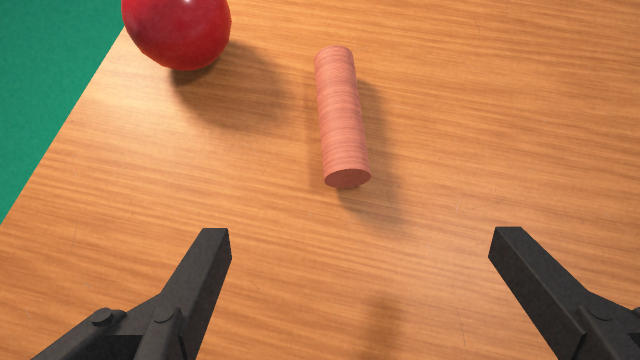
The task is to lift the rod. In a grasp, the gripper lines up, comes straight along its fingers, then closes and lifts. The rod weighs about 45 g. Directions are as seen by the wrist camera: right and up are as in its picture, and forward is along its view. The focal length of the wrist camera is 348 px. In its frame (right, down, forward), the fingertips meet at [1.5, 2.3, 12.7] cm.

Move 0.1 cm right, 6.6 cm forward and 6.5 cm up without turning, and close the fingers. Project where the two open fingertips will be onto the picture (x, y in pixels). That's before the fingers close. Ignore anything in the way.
[263, 104] and [434, 103]

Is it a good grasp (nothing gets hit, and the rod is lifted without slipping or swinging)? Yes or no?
No
